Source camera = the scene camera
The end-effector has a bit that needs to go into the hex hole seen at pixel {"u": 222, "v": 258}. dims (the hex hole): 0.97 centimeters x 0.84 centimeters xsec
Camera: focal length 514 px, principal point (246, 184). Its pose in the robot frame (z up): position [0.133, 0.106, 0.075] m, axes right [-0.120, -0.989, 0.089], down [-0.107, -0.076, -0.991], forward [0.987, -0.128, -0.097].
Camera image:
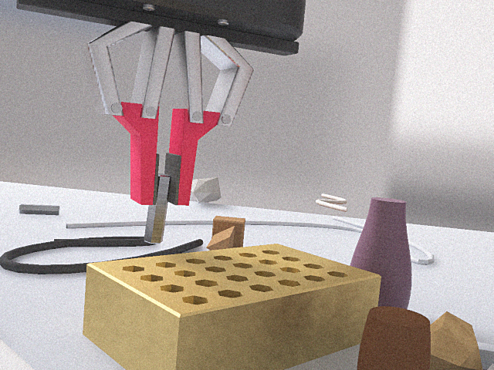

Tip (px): (153, 241)
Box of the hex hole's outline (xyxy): [213, 255, 232, 260]
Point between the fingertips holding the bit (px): (159, 202)
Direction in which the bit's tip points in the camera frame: [-0.15, 0.98, 0.10]
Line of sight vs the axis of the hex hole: 76°
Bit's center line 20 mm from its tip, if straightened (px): (156, 201)
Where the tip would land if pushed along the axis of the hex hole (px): (152, 245)
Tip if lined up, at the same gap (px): (223, 254)
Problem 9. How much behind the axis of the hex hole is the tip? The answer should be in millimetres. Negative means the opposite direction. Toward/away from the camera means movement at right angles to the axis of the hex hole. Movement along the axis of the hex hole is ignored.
17.1
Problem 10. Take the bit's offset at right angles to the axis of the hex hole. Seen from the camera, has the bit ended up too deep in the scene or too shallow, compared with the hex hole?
Too deep
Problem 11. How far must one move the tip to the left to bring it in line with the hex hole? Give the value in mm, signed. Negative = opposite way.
-33.2
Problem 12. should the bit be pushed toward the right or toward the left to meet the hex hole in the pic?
toward the right
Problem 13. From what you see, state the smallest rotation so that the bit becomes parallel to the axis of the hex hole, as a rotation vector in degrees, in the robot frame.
[-4, 1, 0]
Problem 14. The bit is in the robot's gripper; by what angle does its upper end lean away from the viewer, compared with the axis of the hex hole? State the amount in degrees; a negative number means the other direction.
-1
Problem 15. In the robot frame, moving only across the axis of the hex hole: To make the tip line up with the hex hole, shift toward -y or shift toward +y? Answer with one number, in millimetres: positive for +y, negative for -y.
-32.8
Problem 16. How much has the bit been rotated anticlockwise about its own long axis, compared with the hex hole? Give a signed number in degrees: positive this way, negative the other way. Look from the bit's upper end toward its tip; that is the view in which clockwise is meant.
-14
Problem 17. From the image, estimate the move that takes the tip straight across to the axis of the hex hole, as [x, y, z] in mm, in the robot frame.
[-17.9, -32.8, 0.0]
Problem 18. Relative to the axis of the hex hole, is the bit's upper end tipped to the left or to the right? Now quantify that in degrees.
4° right
